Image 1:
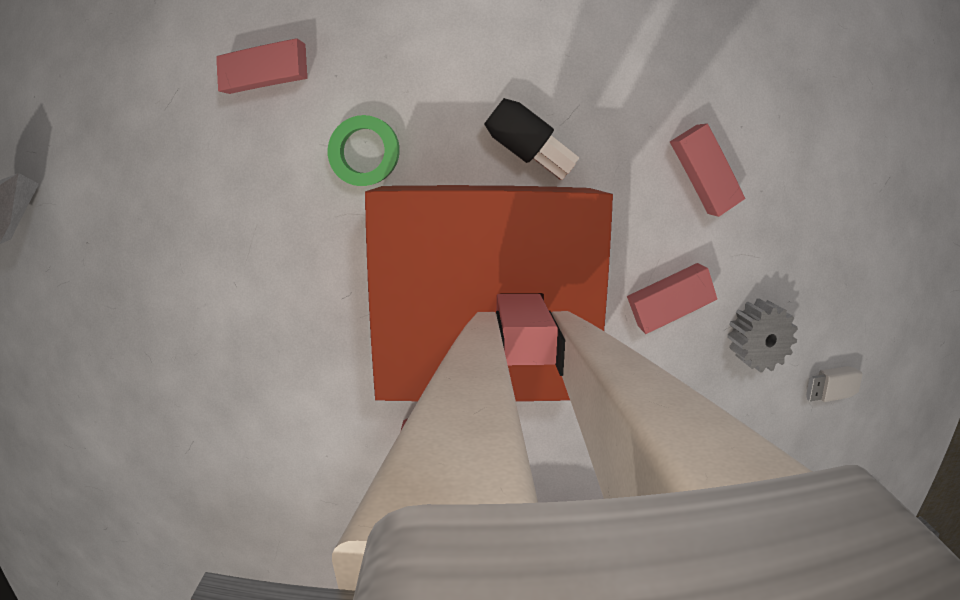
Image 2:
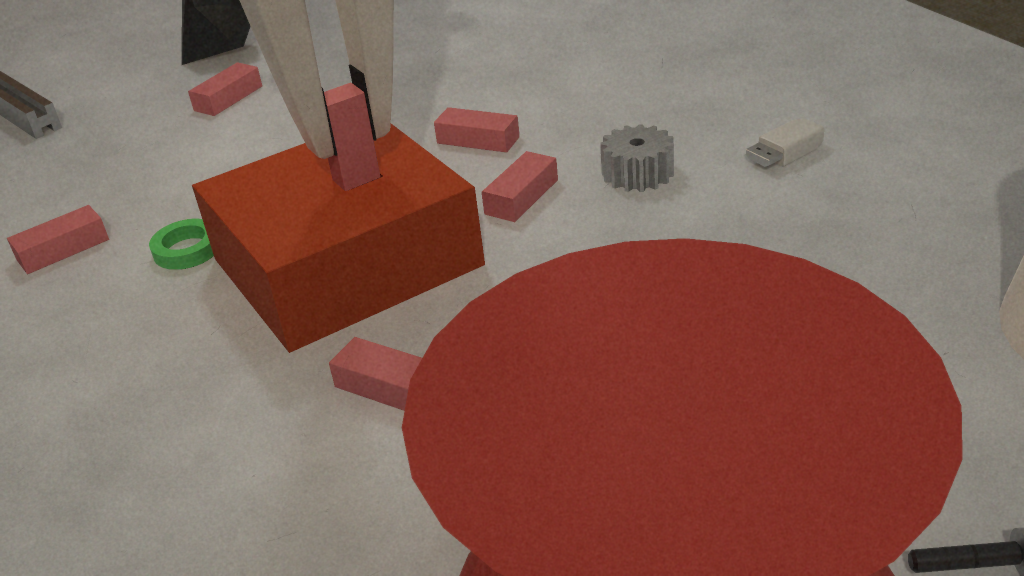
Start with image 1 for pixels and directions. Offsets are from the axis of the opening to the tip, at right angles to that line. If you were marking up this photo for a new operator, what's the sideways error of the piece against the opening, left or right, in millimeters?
Left, 1 mm
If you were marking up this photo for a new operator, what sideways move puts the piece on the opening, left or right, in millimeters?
Right, 1 mm
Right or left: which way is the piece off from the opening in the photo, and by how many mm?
Left, 1 mm
